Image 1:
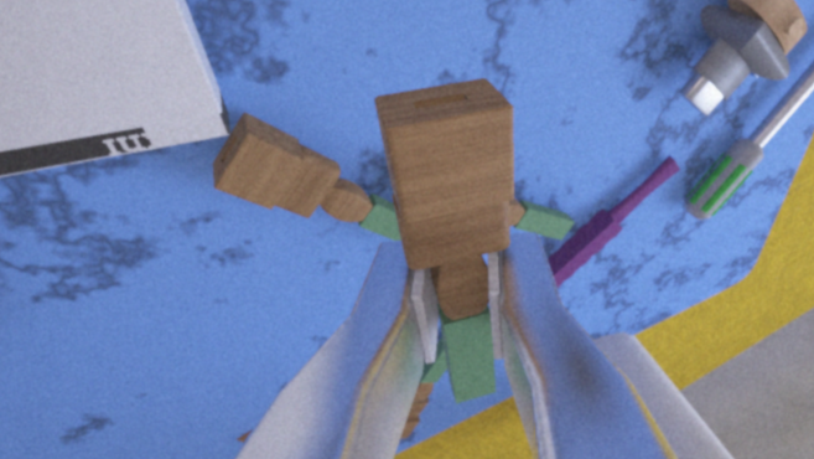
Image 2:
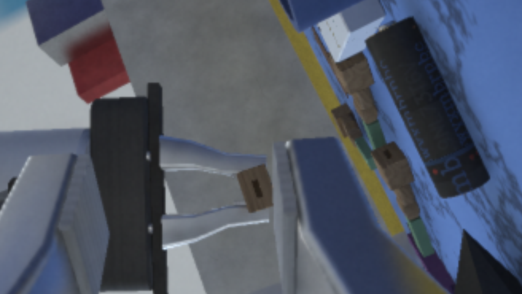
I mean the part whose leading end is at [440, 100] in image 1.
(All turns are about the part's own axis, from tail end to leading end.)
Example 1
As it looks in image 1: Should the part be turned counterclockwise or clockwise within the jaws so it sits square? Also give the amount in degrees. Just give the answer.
Clockwise, 17 degrees

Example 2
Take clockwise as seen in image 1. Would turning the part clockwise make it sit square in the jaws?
Yes

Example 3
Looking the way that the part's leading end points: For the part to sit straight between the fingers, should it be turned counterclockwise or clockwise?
Counterclockwise

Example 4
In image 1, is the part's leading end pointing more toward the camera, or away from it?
Toward
